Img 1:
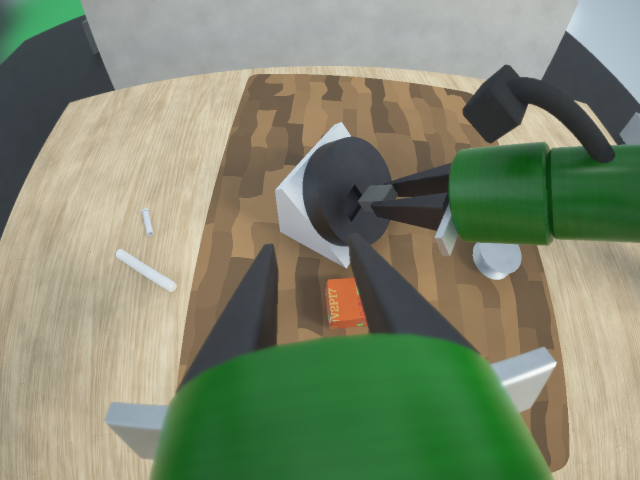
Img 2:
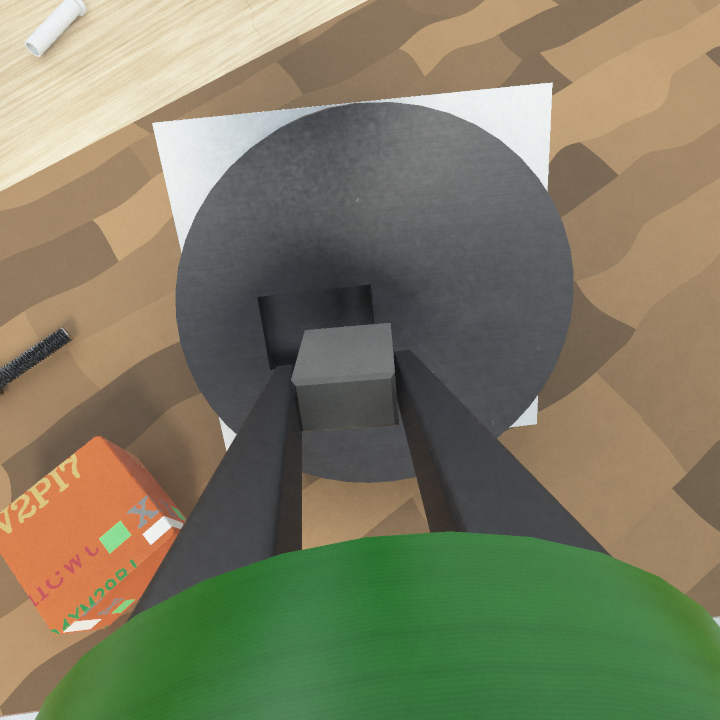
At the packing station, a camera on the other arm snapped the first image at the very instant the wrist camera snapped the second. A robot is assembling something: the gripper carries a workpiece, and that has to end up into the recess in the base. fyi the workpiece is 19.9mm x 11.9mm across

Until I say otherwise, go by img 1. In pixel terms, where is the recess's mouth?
(353, 202)
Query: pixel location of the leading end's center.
(366, 198)
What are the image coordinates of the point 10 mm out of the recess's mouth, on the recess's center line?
(361, 202)
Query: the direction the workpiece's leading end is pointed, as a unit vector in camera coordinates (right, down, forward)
[-0.60, -0.08, 0.79]
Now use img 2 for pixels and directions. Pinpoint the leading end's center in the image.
(350, 348)
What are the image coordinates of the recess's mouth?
(319, 328)
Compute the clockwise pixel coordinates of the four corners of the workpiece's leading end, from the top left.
(309, 331), (386, 325), (390, 364), (315, 370)
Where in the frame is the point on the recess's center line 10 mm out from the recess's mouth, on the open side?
(319, 343)
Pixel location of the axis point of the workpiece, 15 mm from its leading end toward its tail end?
(348, 377)
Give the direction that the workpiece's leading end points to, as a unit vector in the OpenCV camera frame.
[0.02, -0.43, 0.90]
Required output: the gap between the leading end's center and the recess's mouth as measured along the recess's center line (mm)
9.4
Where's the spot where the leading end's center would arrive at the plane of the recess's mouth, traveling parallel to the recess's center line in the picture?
(348, 333)
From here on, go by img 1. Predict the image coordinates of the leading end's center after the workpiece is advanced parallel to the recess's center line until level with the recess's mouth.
(358, 199)
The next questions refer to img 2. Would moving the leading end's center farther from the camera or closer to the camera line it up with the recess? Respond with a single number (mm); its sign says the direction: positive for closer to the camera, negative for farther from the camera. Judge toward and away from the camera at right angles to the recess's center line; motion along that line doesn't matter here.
2.2
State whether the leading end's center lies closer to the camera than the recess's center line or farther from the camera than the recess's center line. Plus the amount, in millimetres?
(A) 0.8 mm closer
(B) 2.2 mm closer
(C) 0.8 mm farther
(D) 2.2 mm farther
D
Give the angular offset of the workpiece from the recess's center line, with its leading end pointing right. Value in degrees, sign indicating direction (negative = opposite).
5.5
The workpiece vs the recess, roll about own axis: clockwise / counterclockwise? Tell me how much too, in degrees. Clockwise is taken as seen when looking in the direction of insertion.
0.5° counterclockwise
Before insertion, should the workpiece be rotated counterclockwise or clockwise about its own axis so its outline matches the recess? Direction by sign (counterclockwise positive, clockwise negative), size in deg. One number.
-0.5
